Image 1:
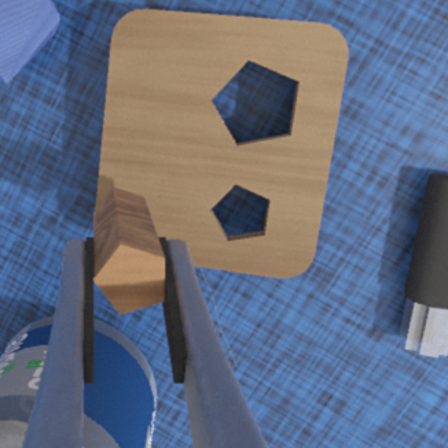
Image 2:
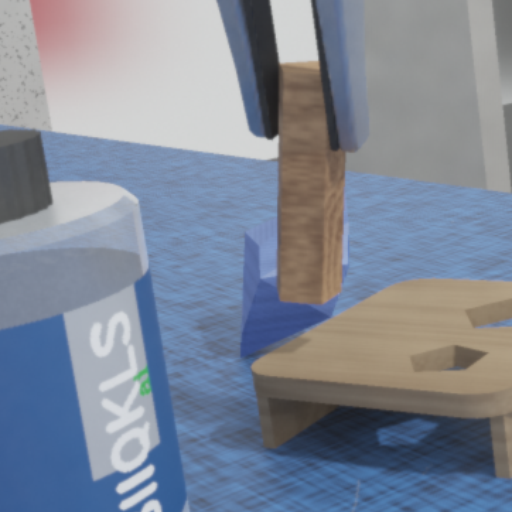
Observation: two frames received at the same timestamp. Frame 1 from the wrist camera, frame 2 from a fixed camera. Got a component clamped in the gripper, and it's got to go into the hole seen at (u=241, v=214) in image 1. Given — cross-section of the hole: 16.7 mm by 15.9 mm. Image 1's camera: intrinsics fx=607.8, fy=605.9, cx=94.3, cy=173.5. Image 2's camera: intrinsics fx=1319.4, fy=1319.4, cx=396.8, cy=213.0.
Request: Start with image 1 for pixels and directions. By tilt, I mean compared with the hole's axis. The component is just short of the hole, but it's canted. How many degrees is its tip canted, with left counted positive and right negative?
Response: +11°
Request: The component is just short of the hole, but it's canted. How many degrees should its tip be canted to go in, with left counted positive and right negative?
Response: -11°
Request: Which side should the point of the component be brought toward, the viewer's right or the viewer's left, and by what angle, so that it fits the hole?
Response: The viewer's right, 11°
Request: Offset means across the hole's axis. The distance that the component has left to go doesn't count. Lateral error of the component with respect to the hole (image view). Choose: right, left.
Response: Left
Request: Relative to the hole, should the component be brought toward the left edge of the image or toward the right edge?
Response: It should be brought toward the right edge.
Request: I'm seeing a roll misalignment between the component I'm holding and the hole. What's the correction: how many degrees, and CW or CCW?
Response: 5° CW
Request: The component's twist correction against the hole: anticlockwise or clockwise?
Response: The twist correction is clockwise.
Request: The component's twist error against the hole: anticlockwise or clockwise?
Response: The twist error is anticlockwise.
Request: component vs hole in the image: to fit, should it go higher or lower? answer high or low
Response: low
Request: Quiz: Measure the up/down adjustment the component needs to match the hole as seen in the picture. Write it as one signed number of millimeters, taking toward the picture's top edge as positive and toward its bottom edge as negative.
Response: -2 mm
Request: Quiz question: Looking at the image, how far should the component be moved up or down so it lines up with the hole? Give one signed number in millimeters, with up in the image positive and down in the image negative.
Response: -2 mm
